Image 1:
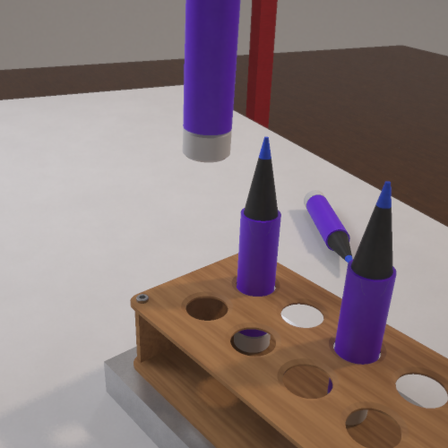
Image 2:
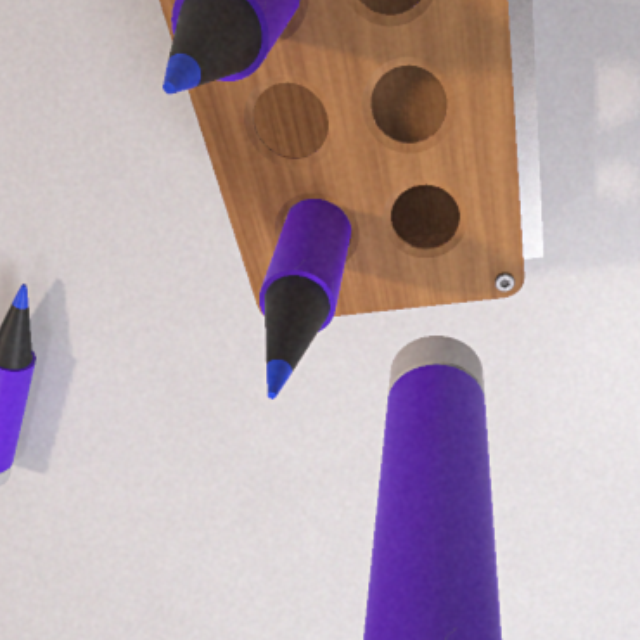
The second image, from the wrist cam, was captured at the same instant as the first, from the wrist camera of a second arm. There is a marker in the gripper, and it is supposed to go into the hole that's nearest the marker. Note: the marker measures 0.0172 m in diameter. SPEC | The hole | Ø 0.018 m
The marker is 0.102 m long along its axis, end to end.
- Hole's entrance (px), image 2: (425,219)
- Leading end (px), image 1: (206,154)
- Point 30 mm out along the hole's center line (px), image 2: (423,277)
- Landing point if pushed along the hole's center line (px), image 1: (203,310)
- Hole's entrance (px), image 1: (207,306)
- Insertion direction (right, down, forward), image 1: [-0.03, 0.88, 0.48]
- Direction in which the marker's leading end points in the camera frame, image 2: [0.02, -0.61, 0.80]
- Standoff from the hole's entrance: 68.7 mm
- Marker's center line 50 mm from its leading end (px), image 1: (212,5)
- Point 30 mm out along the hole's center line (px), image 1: (208,244)
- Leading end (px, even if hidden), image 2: (436,372)
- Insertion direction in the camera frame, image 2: [0.02, -0.63, 0.77]
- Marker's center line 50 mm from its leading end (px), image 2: (433,584)
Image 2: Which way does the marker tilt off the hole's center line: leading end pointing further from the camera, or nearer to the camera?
Further
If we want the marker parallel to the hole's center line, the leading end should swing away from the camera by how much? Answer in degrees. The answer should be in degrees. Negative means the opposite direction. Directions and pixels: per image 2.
-2.0
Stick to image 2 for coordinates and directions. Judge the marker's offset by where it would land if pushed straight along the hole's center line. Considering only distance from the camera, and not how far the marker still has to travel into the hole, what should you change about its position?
Move it farther from the camera
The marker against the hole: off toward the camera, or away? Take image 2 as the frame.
toward the camera
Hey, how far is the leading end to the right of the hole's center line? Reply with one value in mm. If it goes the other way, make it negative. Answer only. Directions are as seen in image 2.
3.2
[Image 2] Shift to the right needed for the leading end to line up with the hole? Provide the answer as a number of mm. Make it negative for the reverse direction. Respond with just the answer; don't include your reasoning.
-3.2
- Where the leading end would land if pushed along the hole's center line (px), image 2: (437,212)
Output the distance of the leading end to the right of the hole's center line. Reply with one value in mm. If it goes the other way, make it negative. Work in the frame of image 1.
-1.6
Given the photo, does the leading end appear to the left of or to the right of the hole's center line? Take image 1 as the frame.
Left
